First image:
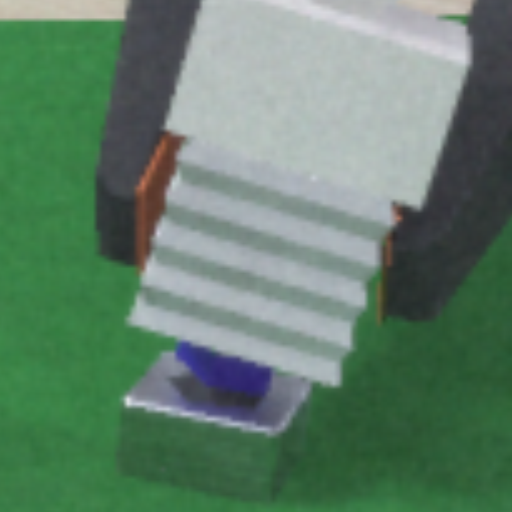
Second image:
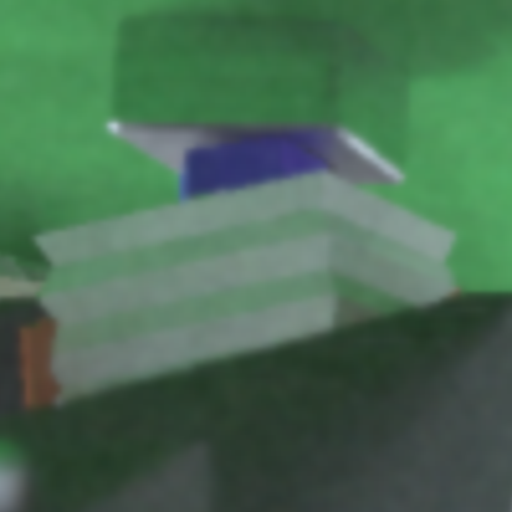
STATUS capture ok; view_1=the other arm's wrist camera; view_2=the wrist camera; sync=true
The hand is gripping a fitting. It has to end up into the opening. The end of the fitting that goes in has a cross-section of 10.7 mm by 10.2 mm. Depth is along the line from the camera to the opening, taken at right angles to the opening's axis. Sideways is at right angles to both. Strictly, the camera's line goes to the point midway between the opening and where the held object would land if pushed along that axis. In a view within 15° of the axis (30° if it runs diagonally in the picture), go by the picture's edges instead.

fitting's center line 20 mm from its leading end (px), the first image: (281, 197)
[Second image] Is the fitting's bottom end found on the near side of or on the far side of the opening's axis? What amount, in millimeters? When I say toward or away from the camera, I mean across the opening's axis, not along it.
2.3 mm to the near side
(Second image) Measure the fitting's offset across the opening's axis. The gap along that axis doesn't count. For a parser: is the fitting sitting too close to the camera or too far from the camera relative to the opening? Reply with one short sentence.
It is too close to the camera.
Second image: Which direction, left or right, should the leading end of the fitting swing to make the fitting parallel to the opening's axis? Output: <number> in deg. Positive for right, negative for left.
8
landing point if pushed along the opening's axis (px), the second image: (248, 149)
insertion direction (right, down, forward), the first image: [-0.12, 0.93, 0.35]
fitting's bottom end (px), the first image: (225, 372)
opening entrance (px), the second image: (262, 158)
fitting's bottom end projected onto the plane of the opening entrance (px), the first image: (224, 380)
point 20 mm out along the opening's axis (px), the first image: (242, 205)
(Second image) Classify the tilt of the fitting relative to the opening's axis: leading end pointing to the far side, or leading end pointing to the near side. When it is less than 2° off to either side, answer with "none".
far side
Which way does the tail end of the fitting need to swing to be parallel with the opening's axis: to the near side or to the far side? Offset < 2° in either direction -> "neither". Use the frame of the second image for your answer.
far side
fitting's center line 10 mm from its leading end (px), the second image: (259, 290)
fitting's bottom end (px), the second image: (247, 161)
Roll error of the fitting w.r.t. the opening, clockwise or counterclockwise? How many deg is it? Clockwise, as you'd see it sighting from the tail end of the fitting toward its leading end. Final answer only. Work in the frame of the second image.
10° counterclockwise
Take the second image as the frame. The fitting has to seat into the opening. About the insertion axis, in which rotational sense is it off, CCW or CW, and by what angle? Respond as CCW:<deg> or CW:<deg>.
CCW:10
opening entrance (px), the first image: (219, 388)
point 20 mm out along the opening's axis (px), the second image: (243, 420)
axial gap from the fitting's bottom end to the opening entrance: 0.9 mm
